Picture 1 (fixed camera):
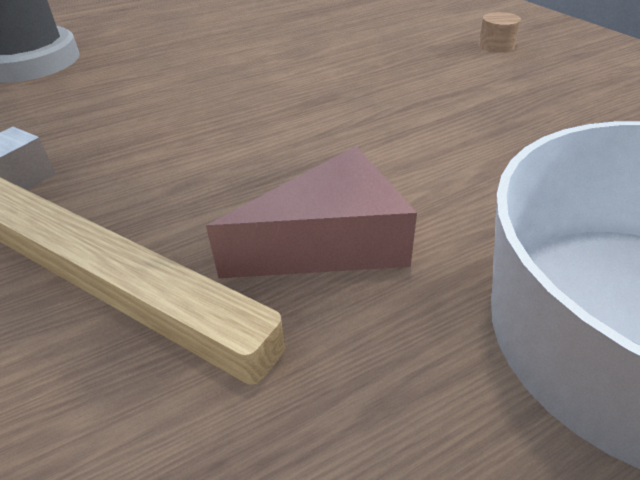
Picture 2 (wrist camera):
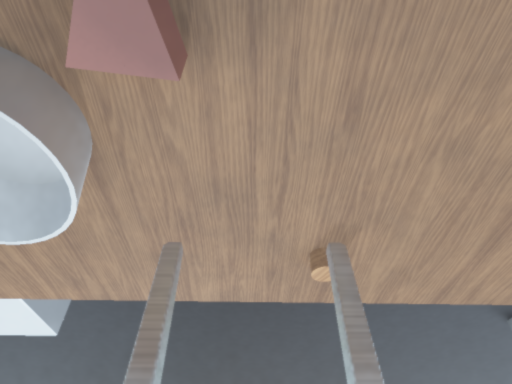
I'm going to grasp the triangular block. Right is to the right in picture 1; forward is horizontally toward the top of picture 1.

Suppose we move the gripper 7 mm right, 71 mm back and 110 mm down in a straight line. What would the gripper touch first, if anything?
Nothing
